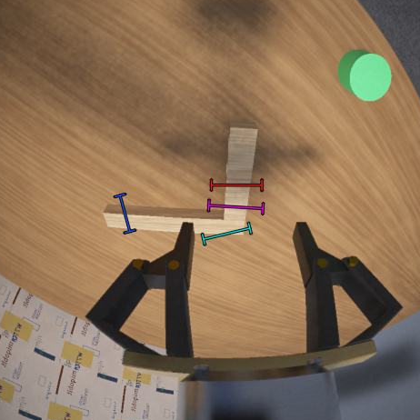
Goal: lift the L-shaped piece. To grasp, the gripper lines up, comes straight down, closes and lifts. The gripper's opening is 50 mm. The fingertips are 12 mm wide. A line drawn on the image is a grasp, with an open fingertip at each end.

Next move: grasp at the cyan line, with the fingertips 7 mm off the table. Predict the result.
It slips out as the fingers close.
